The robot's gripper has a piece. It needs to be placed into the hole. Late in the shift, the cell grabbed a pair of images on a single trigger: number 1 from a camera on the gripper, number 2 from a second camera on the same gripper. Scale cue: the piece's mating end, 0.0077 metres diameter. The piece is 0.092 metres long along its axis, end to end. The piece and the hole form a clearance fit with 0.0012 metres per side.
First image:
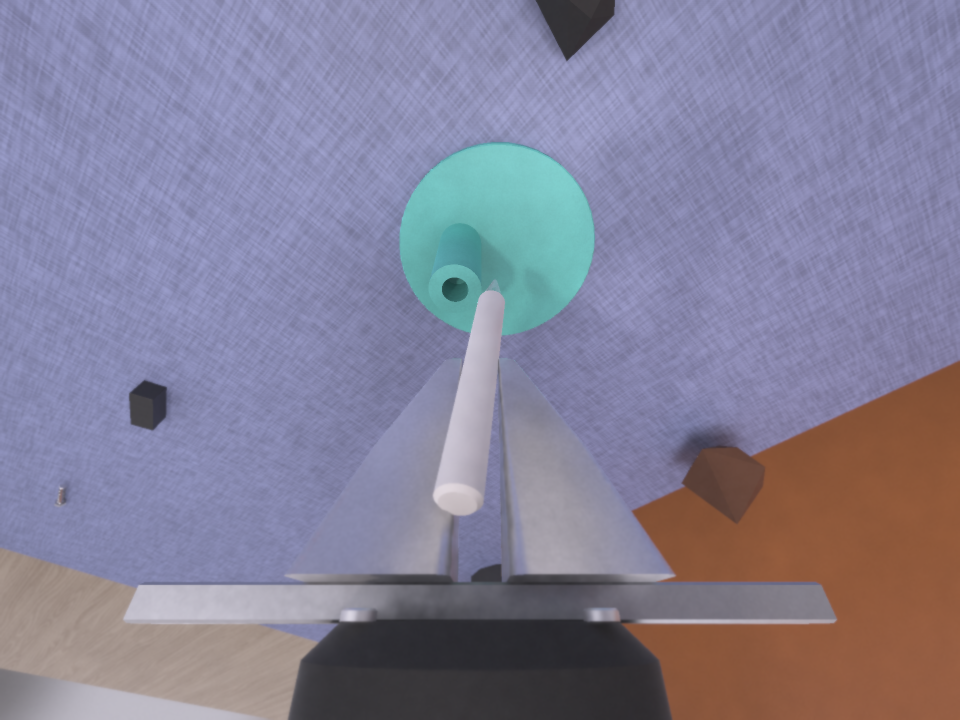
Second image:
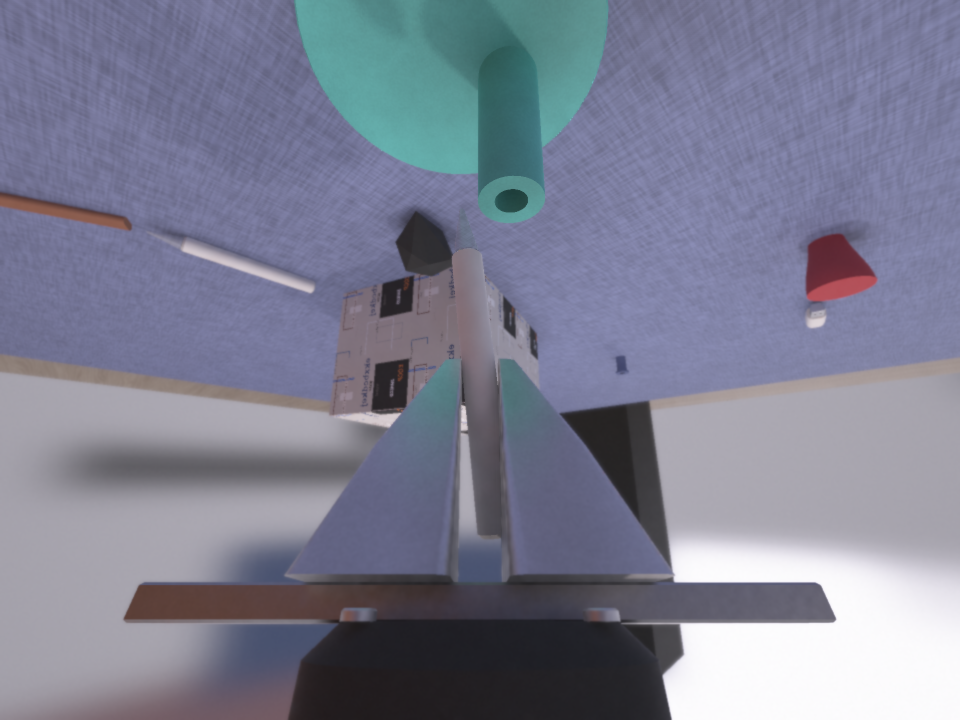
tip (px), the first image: (495, 281)
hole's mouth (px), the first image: (455, 289)
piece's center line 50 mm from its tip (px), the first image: (481, 361)
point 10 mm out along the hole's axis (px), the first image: (453, 302)
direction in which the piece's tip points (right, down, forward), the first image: [0.10, -0.59, 0.80]
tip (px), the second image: (461, 210)
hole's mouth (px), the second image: (511, 201)
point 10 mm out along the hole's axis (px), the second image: (512, 229)
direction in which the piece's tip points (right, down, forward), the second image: [-0.10, -0.95, 0.30]
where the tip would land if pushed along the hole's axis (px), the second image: (461, 209)
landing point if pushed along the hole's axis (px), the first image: (495, 281)

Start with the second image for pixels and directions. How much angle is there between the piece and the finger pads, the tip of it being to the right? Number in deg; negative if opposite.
-6

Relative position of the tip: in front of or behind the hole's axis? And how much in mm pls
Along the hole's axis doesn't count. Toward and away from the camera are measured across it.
behind, 3 mm

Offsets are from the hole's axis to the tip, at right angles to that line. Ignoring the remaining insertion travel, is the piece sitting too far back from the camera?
Yes.

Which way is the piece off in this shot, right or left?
It's off to the left.

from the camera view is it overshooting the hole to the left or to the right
to the left

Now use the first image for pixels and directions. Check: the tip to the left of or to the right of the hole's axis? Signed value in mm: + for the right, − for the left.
15

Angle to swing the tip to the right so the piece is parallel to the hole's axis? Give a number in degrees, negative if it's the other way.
-6
